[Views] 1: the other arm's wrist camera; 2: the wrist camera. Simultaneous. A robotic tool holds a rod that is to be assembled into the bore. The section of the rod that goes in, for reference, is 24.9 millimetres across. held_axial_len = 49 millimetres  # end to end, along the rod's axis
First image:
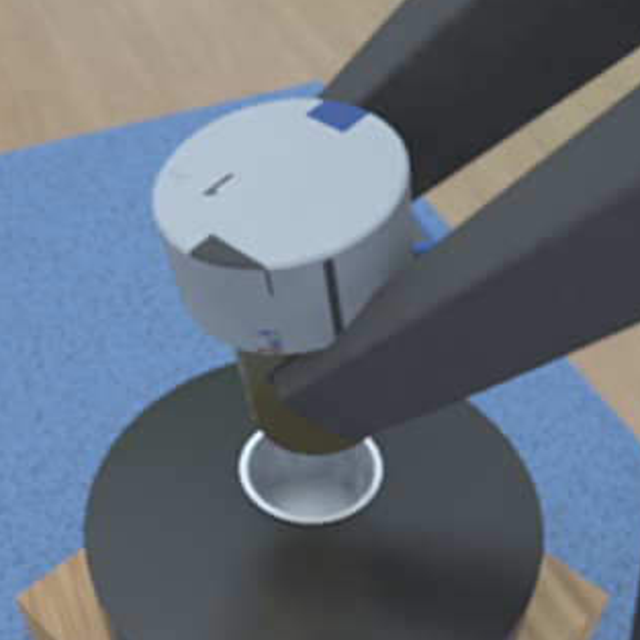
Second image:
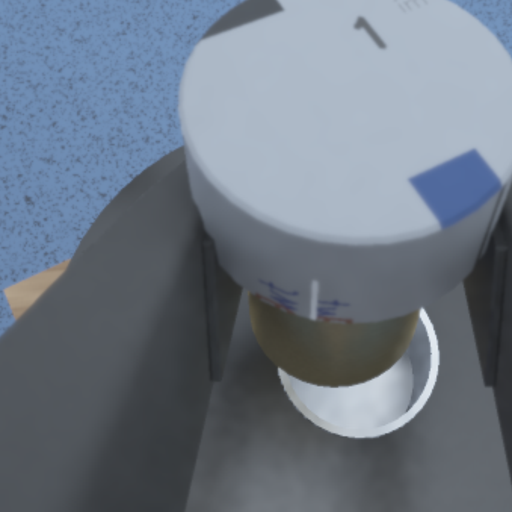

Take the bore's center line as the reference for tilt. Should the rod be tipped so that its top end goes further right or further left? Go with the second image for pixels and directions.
right
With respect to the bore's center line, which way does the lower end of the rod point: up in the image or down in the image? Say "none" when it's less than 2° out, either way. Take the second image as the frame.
Down
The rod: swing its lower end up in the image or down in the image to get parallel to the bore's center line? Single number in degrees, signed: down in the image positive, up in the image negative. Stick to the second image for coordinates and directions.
-9.2
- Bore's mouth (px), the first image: [310, 466]
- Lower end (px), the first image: [321, 398]
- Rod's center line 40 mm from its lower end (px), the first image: [287, 225]
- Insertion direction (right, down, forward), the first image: [0.02, 0.65, 0.76]
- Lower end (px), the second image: [333, 304]
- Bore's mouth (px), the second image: [358, 351]
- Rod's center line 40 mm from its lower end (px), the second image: [349, 140]
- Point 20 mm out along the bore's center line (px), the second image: [372, 318]
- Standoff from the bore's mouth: 25.8 mm
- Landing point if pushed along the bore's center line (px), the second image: [321, 348]
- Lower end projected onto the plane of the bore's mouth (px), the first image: [318, 490]
